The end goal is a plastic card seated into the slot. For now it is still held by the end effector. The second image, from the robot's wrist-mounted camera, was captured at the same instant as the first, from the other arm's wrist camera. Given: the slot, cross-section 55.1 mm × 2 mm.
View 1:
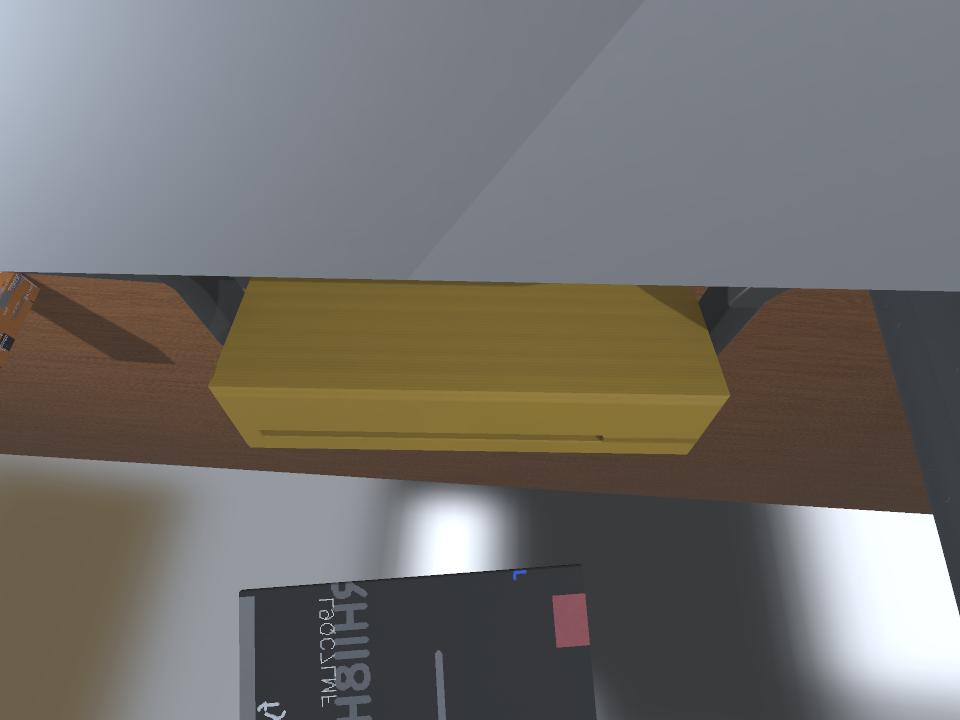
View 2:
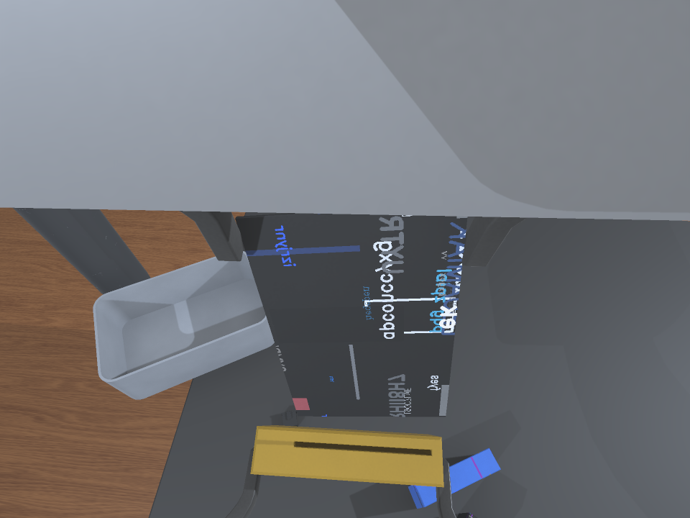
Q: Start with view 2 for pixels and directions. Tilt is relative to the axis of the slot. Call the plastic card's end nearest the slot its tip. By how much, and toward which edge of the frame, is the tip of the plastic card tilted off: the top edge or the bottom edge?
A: 30° toward the bottom edge
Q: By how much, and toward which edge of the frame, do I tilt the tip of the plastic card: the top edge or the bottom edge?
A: 30° toward the top edge
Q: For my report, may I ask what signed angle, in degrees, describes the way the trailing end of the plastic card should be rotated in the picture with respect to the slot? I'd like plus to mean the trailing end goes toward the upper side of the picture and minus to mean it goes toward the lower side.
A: -30°
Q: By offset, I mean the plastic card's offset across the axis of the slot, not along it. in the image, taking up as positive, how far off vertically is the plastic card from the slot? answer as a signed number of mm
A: +11.8 mm
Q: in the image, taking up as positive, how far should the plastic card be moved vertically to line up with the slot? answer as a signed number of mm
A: -11.8 mm
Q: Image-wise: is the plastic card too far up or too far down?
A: Too far up
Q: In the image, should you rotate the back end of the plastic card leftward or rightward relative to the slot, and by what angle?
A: Rightward, 3°
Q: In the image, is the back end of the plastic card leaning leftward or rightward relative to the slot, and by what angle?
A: Leftward, 3°
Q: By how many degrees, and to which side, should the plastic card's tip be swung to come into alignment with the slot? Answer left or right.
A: 3 degrees, left
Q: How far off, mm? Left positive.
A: -3.3 mm
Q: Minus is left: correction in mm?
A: -3.3 mm
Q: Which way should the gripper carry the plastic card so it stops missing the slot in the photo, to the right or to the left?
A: It should carry it to the left.
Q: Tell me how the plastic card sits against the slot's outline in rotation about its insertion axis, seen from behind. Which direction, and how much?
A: Counterclockwise, 2 degrees
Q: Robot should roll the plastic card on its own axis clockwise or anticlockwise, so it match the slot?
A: clockwise
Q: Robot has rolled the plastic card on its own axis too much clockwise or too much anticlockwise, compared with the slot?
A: anticlockwise
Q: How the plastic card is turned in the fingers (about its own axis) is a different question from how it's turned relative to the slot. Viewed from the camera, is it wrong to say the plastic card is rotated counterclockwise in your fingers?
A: Yes
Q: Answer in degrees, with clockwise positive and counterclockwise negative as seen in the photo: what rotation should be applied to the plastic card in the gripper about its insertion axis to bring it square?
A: -2°
